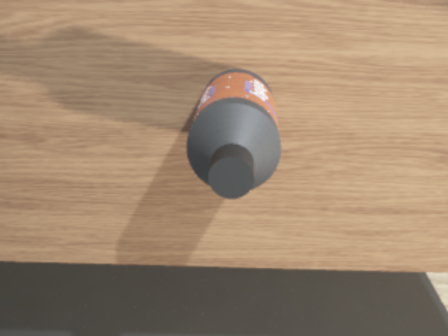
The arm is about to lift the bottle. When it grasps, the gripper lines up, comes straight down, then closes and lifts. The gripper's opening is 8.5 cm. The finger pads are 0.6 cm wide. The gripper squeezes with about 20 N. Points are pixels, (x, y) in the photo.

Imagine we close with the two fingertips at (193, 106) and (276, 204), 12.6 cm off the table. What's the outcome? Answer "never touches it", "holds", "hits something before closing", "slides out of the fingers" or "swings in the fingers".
holds
